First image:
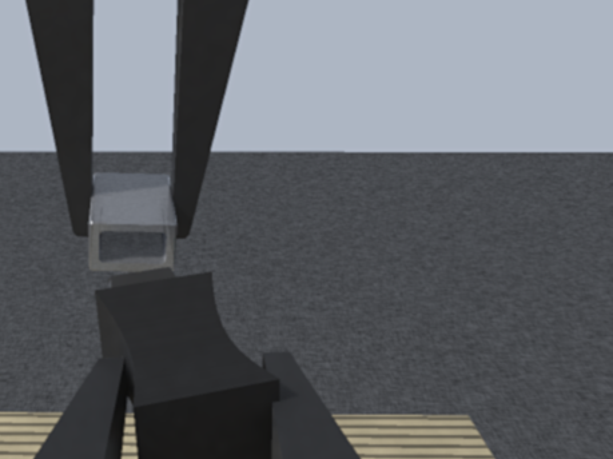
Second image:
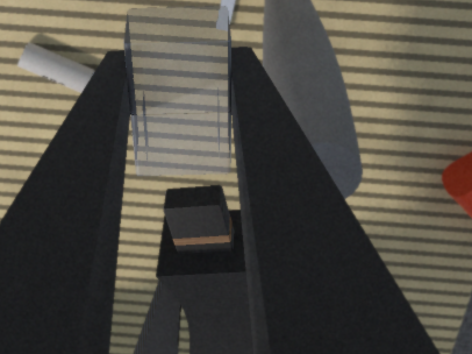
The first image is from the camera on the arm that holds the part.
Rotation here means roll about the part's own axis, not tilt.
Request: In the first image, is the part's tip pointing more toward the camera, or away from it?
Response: Away
